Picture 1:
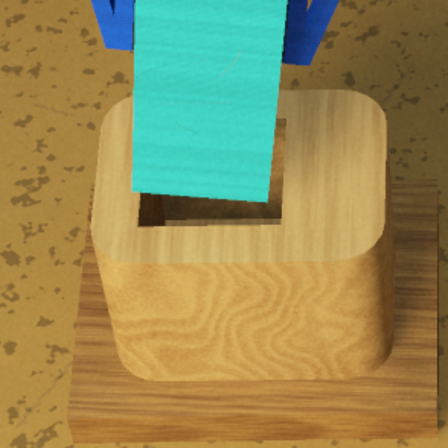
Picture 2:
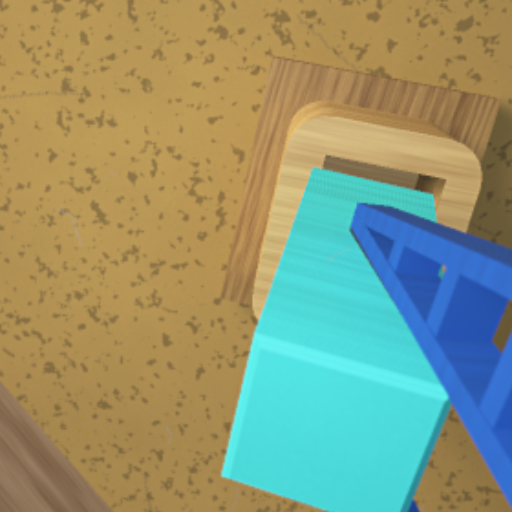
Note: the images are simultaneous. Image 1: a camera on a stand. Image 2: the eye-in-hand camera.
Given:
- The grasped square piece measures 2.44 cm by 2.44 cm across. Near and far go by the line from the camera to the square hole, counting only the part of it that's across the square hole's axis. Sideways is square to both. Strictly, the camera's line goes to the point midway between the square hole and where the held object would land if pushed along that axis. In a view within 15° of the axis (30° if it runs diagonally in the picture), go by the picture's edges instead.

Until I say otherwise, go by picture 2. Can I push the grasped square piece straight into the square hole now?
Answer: No. Tilt the grasped square piece's rear end 8.9 degrees right and 4.7 degrees towards the camera, pivoting on its tip. Shift the grasped square piece 3.1 mm right and 2.4 mm away from the camera. Then guide it straight in.
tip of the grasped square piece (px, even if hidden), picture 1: [203, 146]
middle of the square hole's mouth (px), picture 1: [213, 171]
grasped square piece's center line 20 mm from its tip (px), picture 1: [207, 78]
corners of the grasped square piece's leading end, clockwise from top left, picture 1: [146, 94], [265, 104], [260, 200], [138, 190]
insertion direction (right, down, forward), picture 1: [0.00, 0.55, 0.84]
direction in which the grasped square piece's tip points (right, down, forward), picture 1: [-0.15, 0.47, 0.87]
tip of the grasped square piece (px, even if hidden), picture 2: [356, 231]
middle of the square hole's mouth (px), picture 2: [369, 223]
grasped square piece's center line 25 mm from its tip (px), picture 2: [349, 284]
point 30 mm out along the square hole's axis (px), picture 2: [384, 265]
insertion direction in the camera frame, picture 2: [0.18, -0.28, 0.94]
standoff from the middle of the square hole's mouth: 11.2 mm
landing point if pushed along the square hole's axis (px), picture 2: [353, 217]
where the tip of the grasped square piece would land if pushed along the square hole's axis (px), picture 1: [209, 187]
